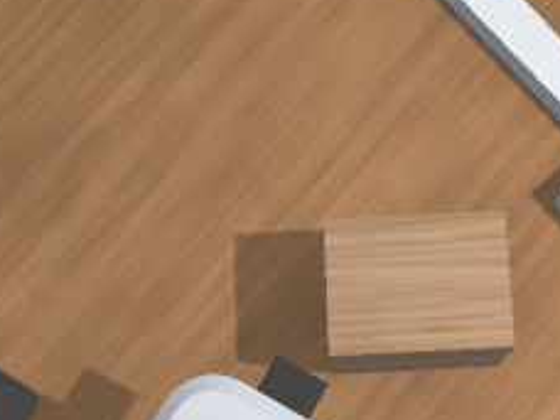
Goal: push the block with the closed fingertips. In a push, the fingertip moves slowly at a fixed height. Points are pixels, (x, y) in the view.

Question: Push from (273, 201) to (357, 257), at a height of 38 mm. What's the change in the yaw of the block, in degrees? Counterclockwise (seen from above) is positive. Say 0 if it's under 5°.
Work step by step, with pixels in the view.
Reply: In the view, it goes mostly right.
The center of mass is at (416, 297).
The push's line passes through the center of mass.
Pushing right, through the center of mass, slides it with almost no turn.
Answer: 0
